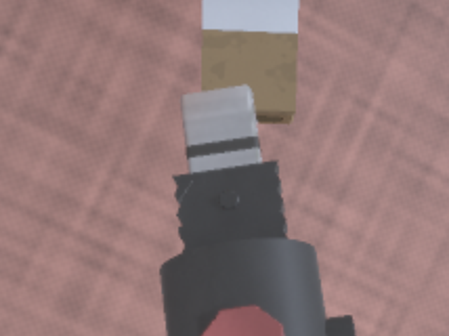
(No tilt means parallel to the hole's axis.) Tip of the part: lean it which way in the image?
Right

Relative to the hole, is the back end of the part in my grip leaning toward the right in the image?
Yes

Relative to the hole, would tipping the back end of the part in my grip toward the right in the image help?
No

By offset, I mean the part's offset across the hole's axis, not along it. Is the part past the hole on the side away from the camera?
No

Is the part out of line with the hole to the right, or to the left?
left

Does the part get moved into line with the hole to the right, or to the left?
right

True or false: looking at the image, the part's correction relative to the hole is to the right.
True

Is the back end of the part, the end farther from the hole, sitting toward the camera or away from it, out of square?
Toward the camera
